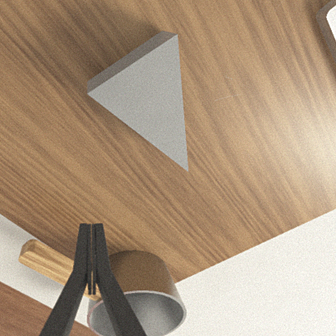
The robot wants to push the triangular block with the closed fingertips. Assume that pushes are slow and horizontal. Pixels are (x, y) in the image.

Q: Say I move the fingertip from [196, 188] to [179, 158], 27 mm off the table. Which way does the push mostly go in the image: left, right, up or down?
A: up

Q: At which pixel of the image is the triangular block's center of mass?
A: [147, 99]

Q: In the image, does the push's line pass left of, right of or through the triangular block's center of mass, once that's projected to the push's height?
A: Through it

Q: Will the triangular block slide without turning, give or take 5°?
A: Yes.
